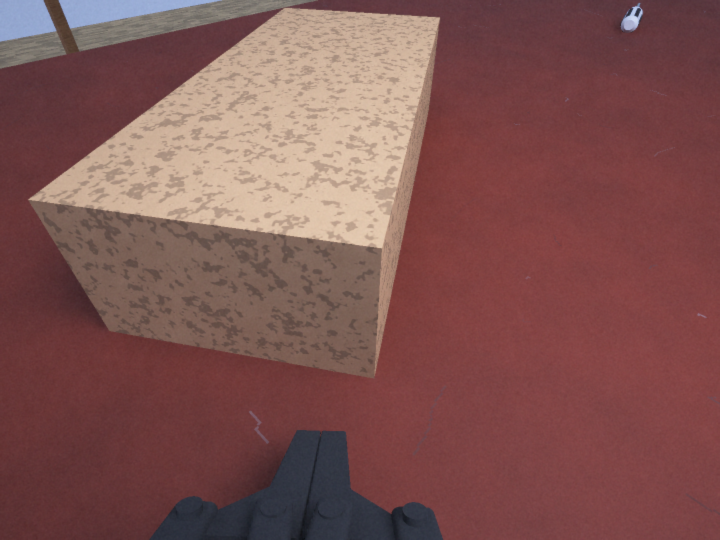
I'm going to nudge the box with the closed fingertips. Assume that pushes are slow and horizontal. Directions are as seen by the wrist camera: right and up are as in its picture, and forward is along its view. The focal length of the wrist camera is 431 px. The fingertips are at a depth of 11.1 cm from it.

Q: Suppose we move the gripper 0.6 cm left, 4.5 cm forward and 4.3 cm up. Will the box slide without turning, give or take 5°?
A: Yes.
